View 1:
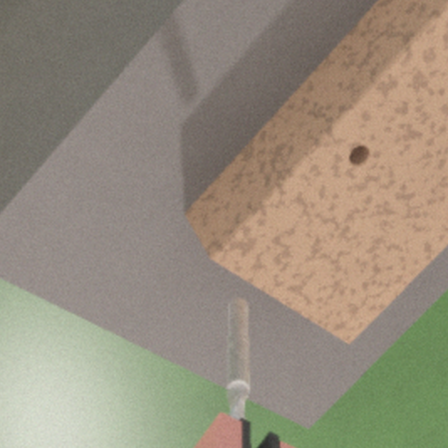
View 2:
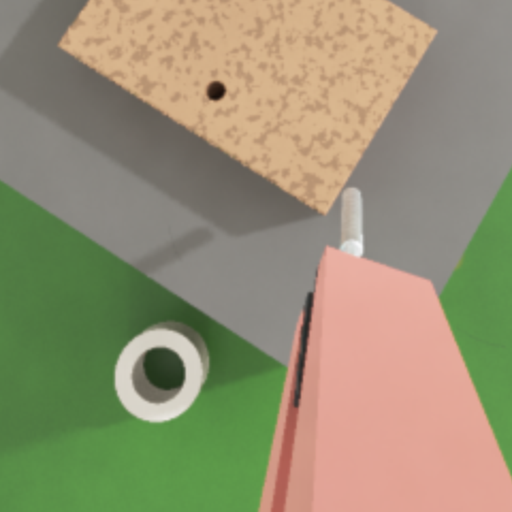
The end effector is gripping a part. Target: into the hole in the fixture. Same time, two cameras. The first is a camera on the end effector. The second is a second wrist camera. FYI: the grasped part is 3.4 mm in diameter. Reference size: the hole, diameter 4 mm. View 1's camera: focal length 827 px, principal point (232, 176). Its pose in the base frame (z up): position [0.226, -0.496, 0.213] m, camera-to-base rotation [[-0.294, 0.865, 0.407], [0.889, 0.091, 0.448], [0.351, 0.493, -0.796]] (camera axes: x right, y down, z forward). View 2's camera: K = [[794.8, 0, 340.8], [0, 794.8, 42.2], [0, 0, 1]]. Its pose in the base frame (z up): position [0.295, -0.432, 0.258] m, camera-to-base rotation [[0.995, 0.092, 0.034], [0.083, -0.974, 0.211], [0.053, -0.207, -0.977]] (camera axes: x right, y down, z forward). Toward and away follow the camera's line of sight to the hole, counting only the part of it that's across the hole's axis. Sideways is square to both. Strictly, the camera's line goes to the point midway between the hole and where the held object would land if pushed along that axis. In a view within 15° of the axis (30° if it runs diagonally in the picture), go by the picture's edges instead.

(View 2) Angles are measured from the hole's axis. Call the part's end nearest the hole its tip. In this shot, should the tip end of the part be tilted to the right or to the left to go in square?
It should be tilted to the left.
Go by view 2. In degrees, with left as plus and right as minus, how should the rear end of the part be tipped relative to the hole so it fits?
-4°
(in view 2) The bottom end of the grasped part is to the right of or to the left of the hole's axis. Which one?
right
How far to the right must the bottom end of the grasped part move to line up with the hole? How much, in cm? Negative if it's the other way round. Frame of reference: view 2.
-2.63
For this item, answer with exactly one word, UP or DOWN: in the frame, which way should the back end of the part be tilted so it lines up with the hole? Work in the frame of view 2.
UP
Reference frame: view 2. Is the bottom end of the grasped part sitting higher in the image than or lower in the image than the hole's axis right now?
lower
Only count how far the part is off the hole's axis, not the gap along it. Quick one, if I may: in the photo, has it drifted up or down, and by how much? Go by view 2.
Down, 20.4 mm
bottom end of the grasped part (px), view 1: (238, 305)
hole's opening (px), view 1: (359, 155)
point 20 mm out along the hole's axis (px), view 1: (419, 215)
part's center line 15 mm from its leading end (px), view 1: (238, 356)
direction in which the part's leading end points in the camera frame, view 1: [0.00, -0.39, 0.92]
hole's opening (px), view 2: (215, 90)
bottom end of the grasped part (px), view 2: (351, 195)
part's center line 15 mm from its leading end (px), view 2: (351, 228)
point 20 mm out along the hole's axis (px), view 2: (203, 73)
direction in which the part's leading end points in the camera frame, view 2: [0.01, -0.17, 0.98]
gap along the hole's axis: 0.75 cm
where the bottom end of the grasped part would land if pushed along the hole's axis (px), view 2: (349, 196)
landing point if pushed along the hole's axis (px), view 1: (223, 279)
